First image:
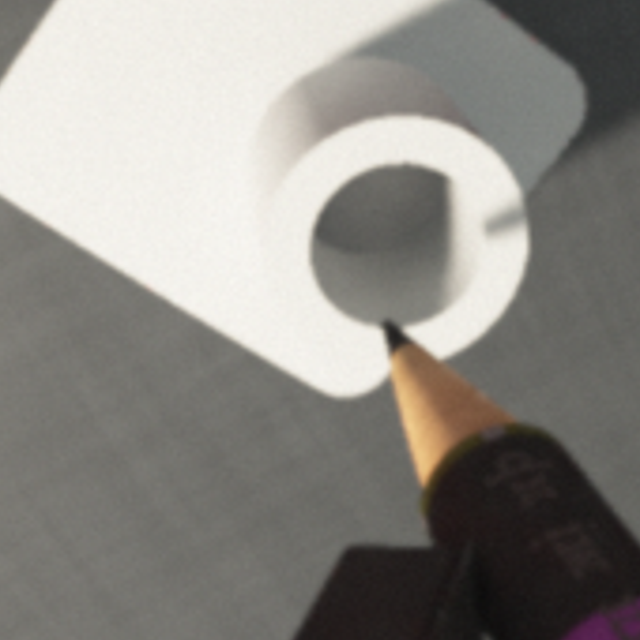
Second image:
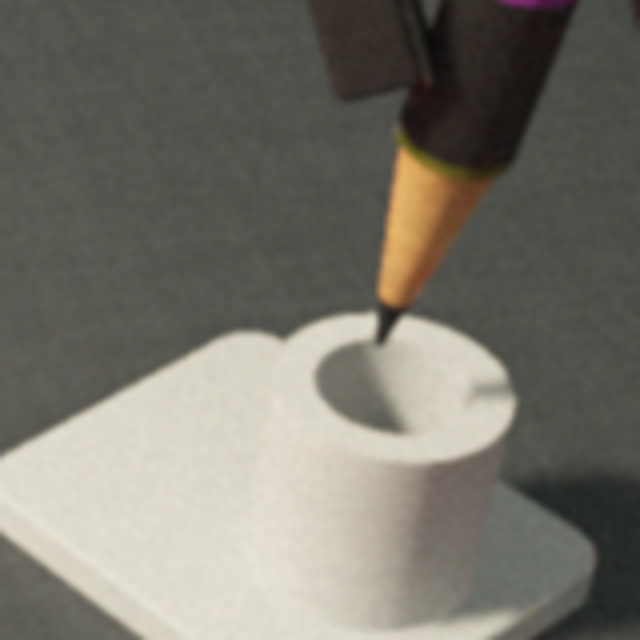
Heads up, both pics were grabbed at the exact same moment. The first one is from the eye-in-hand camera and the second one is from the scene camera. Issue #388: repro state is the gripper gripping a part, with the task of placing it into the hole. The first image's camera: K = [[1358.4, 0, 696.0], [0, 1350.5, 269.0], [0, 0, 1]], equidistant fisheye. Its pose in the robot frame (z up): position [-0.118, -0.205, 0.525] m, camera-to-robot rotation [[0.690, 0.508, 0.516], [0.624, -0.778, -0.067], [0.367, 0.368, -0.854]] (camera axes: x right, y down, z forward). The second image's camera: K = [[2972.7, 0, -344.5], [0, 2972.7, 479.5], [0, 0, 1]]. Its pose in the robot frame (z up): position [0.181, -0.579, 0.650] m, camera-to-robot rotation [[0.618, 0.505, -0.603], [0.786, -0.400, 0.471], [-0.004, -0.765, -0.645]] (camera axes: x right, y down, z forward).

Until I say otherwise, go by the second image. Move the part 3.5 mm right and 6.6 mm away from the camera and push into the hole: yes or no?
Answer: No. Tilt the part's tail end 8 degrees left and 4 degrees away from the camera, pivoting on its leading end. Then make that move, and slide it straight in.
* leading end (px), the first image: (387, 325)
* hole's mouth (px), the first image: (397, 247)
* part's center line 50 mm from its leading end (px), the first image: (523, 532)
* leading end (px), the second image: (378, 343)
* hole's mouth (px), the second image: (392, 386)
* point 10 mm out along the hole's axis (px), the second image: (402, 338)
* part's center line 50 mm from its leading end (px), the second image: (470, 101)
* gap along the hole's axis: 13.1 mm
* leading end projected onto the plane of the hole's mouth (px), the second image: (366, 405)
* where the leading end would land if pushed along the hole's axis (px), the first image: (372, 289)
